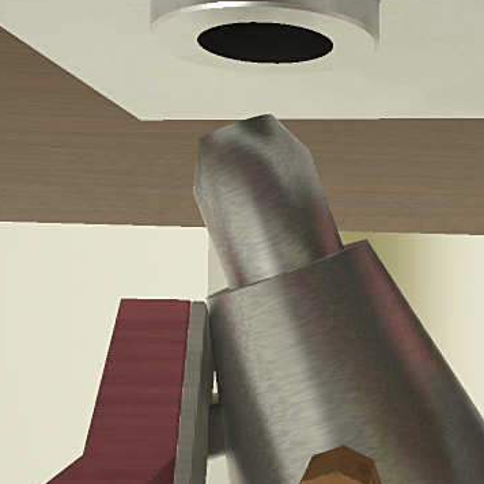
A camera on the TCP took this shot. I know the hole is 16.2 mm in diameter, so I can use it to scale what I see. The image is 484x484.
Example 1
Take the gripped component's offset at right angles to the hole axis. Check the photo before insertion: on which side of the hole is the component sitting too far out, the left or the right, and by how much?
The left, 3.5 mm

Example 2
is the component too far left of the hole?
yes

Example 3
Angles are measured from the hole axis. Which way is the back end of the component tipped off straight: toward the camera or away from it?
The back end is tipped away from the camera.

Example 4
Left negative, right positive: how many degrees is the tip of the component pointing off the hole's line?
-21°

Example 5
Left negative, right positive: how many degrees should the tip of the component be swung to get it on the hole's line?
21°

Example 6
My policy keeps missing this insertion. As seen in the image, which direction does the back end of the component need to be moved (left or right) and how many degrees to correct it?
Left, 21 degrees

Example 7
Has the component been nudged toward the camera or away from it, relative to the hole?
Away from it

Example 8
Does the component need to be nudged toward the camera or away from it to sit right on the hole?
Toward it

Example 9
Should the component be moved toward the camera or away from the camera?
toward the camera
